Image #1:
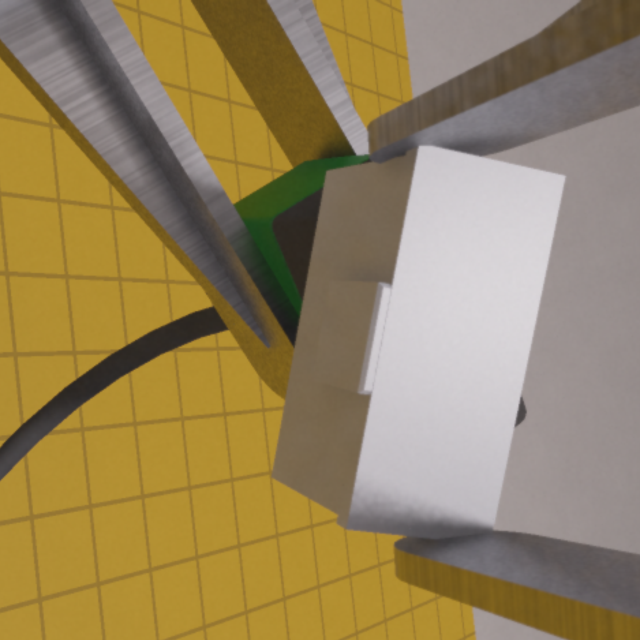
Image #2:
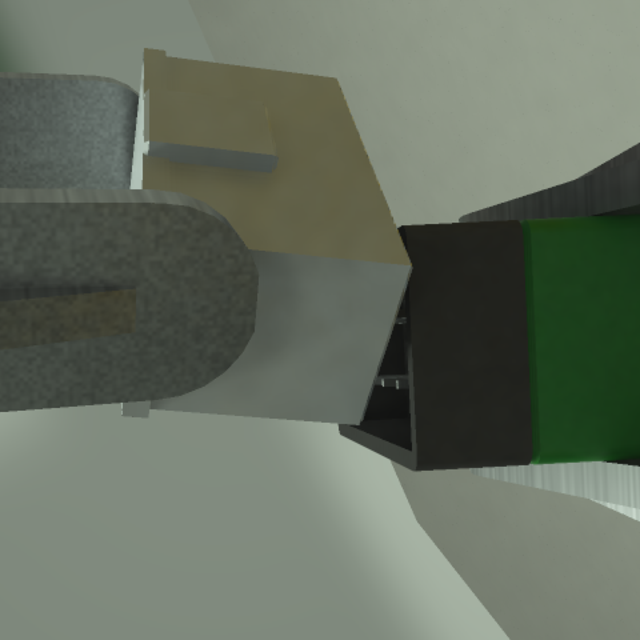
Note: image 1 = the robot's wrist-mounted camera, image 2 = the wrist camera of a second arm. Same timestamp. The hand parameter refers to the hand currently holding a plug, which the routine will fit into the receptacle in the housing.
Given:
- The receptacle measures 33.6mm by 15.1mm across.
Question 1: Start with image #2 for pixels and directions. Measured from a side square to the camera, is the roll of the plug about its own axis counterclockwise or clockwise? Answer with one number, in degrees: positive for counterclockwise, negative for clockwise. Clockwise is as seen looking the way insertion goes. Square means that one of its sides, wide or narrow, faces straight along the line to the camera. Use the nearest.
-29

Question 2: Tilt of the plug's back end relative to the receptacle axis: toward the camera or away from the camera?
toward

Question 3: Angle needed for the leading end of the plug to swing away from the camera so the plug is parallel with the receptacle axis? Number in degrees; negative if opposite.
-6

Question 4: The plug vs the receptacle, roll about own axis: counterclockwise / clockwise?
clockwise

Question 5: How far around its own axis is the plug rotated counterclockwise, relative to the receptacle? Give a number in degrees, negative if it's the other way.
-38

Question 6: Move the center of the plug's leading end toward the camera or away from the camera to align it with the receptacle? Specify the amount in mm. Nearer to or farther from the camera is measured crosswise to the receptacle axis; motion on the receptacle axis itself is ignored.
away, 4.2 mm

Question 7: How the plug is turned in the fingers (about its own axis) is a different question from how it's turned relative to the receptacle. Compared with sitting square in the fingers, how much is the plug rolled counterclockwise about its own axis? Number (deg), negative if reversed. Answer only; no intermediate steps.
-12

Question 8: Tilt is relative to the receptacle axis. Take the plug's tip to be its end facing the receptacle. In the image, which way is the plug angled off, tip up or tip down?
Tip down

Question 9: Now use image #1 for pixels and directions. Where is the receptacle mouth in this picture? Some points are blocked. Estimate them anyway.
(428, 326)

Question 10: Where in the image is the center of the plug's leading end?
(358, 336)

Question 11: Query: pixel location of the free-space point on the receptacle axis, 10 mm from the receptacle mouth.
(494, 335)

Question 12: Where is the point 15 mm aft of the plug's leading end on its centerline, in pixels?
(434, 348)

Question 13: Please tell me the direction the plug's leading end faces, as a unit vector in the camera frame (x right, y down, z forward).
[-0.23, -0.13, 0.96]

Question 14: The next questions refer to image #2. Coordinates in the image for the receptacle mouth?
(365, 351)

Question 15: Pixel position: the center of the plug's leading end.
(349, 234)

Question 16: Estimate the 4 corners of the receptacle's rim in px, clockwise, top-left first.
(333, 282), (402, 245), (412, 451), (340, 421)

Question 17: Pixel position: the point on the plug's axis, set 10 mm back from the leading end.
(234, 222)

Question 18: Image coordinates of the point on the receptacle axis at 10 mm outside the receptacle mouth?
(255, 356)

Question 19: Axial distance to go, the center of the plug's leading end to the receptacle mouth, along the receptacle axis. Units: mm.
1.7 mm

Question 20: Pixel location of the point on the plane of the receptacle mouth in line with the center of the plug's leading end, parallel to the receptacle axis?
(369, 233)

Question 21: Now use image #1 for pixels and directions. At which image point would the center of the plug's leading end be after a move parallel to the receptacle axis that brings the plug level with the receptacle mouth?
(348, 334)

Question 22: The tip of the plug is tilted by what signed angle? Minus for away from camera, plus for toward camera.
-10°

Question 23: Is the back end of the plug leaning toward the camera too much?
Yes
